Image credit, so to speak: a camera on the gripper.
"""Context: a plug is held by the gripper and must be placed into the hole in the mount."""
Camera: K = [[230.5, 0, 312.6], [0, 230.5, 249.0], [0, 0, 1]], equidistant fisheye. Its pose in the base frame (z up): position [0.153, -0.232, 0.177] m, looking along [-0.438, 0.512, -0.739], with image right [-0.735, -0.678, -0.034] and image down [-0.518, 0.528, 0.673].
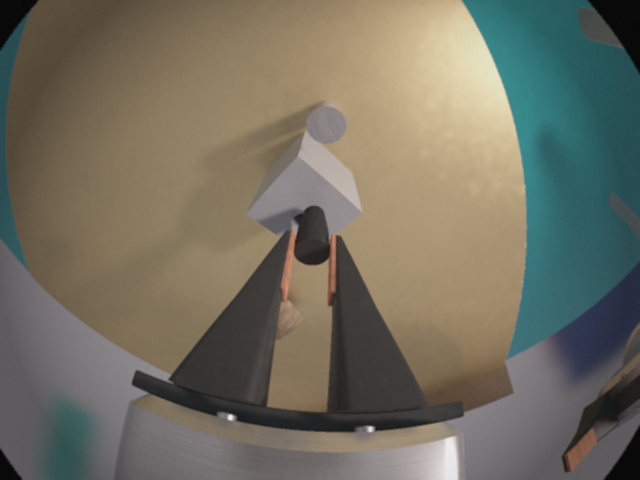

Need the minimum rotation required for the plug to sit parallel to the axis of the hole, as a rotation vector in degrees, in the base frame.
[0, 0, 0]
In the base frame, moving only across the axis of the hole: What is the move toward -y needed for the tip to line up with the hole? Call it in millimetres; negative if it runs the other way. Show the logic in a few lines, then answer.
Move to the right ≈ -5.3 mm, along [-0.79, -0.62, 0.00]
Move further from the camera ≈ 11.7 mm, along [-0.62, 0.79, 0.00]
y: -5.3 × -0.62 + 11.7 × 0.79 = 12.5 mm
So: -12.5
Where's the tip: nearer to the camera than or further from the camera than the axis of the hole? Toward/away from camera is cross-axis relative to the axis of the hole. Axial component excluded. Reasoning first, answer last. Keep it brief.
Tip at (313, 214), hole at (304, 224)
Gap along the axis ≈ 5.3 mm
Pushed straight in, it lands at (314, 209)
Its miss has a component of 16.0 px nearer to the camera
Scale that way ≈ 1.36 px/mm
Offset = 16.0 / 1.36 = 11.8 mm
So: nearer
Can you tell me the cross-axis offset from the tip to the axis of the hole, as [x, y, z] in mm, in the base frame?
[-3.1, 12.5, 0.0]
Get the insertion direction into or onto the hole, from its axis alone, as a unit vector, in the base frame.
[0.00, 0.00, -1.00]
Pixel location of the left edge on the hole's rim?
(290, 223)
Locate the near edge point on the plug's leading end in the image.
(314, 205)
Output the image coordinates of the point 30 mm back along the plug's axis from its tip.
(311, 250)
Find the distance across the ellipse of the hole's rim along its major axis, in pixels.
27 px
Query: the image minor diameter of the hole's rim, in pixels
22 px
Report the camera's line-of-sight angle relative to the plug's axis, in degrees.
34°
